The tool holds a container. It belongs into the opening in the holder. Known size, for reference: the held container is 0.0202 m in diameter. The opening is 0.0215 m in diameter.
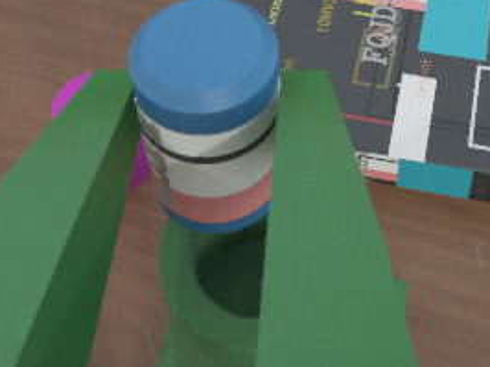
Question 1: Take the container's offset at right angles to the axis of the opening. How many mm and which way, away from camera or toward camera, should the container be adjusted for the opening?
11.2 mm toward the camera.

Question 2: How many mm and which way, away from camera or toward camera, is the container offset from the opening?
11.2 mm away from the camera.

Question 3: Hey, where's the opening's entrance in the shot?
(263, 247)

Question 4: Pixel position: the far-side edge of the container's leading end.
(216, 139)

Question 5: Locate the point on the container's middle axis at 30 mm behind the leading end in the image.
(204, 61)

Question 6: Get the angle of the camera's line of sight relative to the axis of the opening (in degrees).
29 degrees

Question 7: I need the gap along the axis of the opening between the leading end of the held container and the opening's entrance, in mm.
1.8 mm

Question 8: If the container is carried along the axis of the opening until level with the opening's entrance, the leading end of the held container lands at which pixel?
(220, 188)
